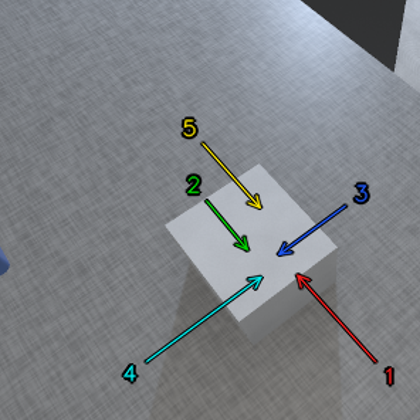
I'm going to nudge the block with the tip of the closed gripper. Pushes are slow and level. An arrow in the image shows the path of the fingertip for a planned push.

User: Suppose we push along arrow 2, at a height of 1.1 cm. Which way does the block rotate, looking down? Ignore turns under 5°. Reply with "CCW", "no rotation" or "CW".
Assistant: no rotation
